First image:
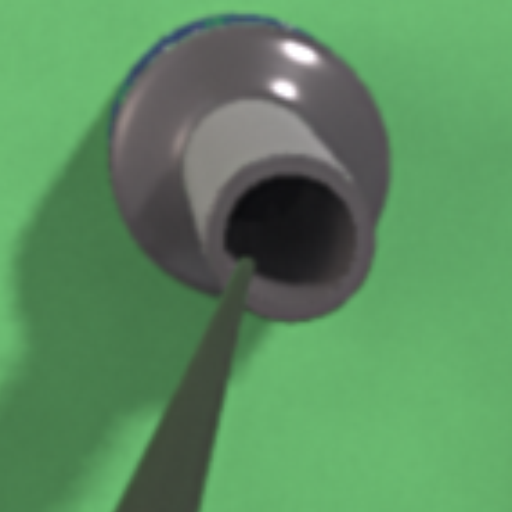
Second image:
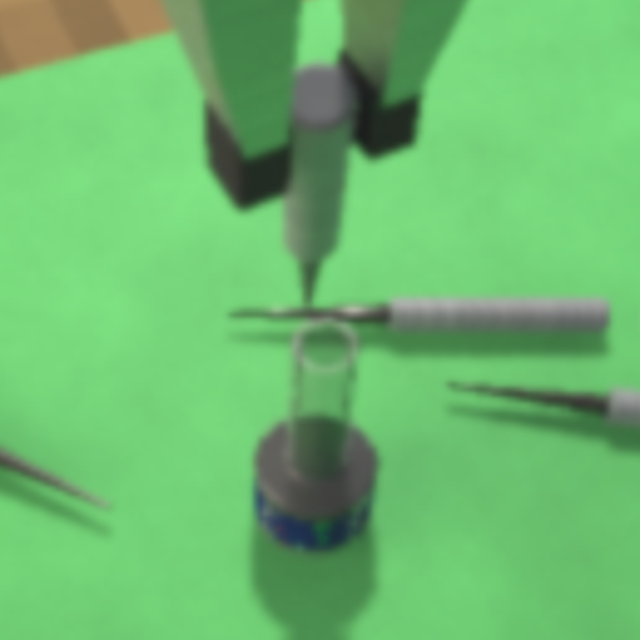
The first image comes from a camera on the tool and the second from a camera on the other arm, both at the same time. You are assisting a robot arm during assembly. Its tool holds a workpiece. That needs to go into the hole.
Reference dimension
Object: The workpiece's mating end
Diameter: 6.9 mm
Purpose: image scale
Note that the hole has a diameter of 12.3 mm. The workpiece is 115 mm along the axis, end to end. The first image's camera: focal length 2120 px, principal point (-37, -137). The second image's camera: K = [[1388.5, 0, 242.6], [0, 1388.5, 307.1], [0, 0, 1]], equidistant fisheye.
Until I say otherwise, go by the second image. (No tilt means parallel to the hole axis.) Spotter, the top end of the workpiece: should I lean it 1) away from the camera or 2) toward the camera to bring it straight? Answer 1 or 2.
1
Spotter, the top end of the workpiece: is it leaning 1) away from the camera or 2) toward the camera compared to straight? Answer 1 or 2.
2
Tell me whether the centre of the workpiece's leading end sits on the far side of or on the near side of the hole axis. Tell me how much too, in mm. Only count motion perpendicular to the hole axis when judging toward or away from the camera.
2.5 mm to the near side
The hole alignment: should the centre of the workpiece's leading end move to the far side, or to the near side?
Far side
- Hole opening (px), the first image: (290, 238)
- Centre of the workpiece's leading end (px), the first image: (246, 264)
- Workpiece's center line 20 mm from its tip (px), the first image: (203, 387)
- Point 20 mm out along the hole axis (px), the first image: (311, 278)
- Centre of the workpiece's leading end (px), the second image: (307, 304)
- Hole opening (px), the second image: (325, 344)
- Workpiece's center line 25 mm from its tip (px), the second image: (309, 272)
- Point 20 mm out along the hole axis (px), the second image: (329, 292)
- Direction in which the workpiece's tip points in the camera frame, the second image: [0.03, 0.25, 0.97]
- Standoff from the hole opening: 18.6 mm
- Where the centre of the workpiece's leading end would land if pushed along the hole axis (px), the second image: (304, 352)
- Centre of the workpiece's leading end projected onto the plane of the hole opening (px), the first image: (232, 228)
